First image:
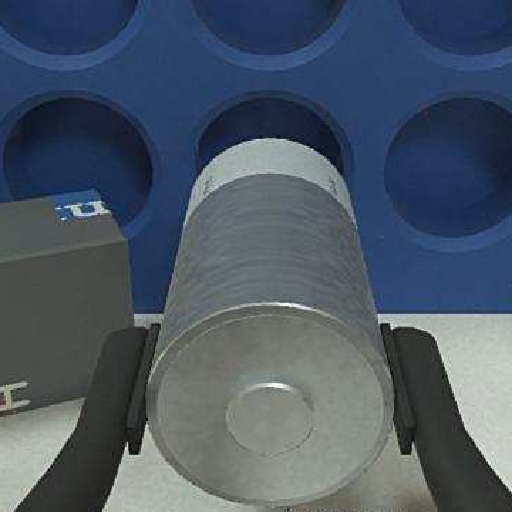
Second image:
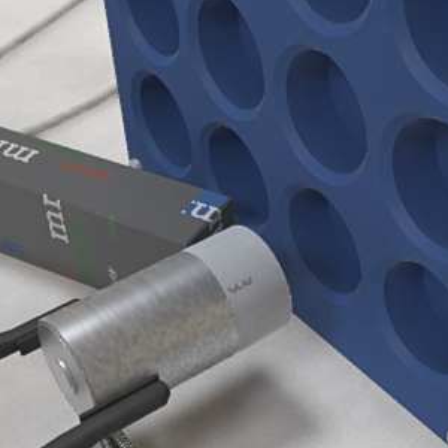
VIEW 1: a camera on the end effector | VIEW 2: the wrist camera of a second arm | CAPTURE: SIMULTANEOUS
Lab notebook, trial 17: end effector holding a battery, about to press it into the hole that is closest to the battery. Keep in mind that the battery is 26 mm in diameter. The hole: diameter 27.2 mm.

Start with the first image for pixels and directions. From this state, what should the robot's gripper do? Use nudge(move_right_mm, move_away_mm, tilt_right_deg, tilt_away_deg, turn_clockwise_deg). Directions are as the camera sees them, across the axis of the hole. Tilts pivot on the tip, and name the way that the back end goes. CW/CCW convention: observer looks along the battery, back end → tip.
nudge(-0.3, 0.0, 0, 0, 0)

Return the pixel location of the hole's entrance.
(268, 174)

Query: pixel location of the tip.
(270, 215)

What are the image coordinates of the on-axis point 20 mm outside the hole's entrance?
(268, 221)

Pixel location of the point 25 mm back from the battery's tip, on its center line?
(270, 293)

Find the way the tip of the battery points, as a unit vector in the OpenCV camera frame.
[0.00, -0.41, 0.91]

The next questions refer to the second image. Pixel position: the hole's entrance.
(317, 245)

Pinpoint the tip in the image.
(258, 277)

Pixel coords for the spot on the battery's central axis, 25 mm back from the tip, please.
(166, 324)

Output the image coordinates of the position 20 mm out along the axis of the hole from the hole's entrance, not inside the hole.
(249, 280)

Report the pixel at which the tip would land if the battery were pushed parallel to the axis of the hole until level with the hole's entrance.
(318, 245)

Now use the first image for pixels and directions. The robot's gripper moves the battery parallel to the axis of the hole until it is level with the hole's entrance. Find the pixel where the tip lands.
(270, 174)

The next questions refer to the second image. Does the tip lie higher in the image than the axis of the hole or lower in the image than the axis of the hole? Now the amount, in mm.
0 mm
